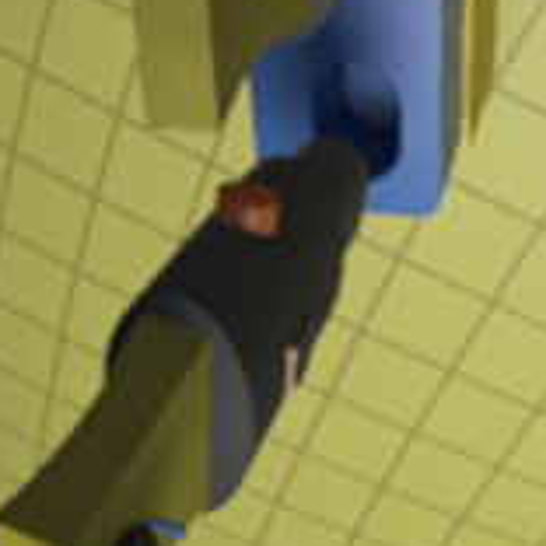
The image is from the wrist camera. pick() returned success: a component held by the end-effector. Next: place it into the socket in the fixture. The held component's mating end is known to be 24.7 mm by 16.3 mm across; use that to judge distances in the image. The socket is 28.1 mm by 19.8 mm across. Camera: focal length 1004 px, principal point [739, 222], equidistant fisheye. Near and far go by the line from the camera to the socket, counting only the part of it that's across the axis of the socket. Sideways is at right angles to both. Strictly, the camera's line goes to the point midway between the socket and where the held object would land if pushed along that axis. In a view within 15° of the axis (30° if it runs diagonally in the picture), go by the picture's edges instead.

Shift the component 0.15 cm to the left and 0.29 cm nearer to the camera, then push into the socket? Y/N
No. Swing the component's rear end 5 degrees to the right and 2 degrees further from the camera, pivoting on its tip. Twist it 11 degrees anticlockwise, as seen from its rear end. Then make that move, and slide it straight in.
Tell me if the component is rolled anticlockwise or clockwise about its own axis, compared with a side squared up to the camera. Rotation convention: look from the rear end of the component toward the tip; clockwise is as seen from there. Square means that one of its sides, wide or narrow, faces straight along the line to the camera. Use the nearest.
anticlockwise
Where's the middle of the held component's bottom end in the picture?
[329, 190]
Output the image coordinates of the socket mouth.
[355, 124]
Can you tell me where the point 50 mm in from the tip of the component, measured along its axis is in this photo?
[232, 327]
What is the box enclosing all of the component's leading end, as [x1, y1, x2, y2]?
[291, 136, 368, 242]
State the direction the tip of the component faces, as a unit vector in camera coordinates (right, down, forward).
[-0.04, -0.45, 0.89]
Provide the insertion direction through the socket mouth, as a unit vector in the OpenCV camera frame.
[-0.09, -0.52, 0.85]
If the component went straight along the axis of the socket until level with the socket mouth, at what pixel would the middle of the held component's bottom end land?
[356, 138]
